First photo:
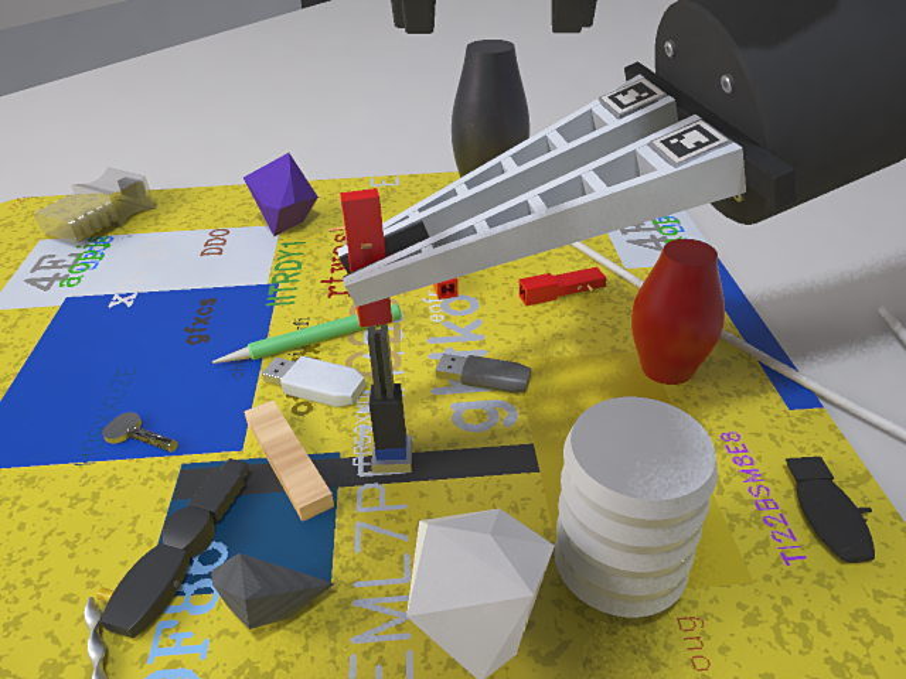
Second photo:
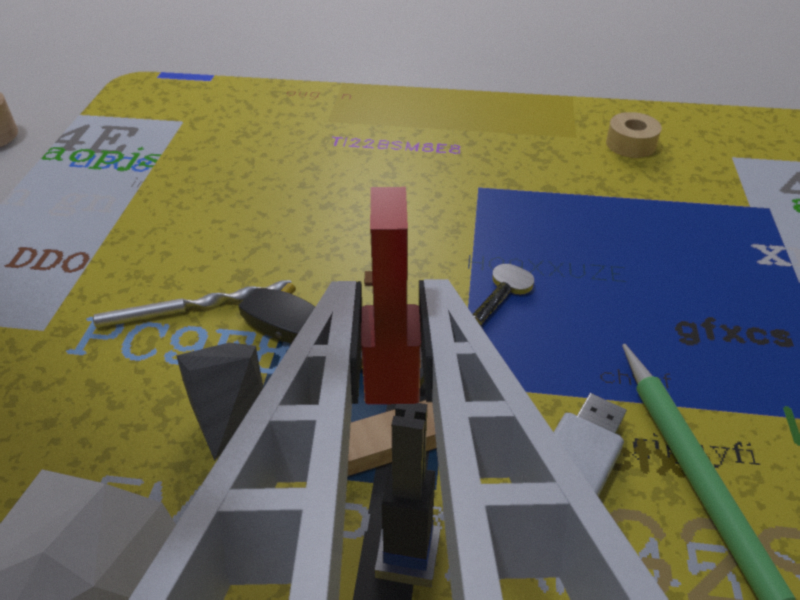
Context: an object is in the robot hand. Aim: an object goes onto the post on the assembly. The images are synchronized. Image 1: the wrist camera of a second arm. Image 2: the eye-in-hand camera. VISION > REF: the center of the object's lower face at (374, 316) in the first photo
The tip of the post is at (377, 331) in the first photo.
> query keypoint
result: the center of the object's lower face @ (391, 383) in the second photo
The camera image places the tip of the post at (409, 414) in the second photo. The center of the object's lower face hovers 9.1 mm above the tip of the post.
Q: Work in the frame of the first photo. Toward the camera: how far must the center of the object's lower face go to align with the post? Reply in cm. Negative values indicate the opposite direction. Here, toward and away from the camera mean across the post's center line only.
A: -0.37
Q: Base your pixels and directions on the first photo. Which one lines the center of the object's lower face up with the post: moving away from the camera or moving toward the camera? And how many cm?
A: 0.37 cm away
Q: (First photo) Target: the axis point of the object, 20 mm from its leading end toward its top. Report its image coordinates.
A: (368, 264)
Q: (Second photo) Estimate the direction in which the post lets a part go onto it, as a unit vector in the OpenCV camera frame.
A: [0.00, 0.72, 0.69]
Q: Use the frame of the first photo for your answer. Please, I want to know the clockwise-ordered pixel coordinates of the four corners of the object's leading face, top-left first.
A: (356, 309), (388, 304), (392, 323), (360, 328)
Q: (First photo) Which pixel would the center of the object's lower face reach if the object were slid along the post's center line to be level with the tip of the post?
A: (377, 338)
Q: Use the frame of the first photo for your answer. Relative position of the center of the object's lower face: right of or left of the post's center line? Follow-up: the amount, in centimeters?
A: 0.05 cm left
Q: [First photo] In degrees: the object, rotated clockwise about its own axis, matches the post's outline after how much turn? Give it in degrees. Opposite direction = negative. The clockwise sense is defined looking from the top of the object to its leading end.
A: 12
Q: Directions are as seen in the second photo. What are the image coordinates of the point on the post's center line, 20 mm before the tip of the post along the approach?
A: (410, 349)
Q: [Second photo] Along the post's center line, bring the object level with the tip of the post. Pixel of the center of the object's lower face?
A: (392, 411)
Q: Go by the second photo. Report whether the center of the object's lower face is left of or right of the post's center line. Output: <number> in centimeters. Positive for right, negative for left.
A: -0.36
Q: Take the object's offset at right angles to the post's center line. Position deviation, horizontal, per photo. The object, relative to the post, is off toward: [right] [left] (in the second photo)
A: Left
